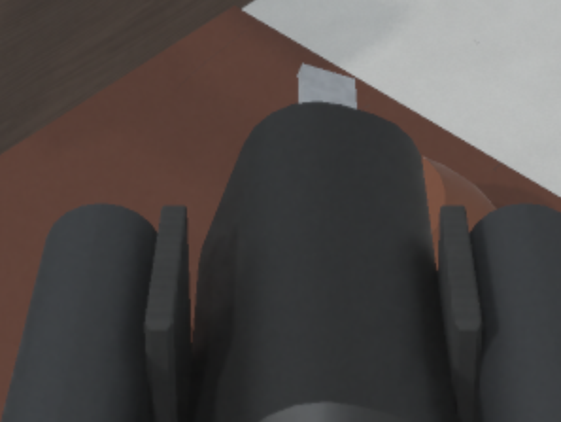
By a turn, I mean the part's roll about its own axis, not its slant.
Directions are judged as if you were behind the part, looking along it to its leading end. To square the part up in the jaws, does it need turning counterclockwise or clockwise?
counterclockwise

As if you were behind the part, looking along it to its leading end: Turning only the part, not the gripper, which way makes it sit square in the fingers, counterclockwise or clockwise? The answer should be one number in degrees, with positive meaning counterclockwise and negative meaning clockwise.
20

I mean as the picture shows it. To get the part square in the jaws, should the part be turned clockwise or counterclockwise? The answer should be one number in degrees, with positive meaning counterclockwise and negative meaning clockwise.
20
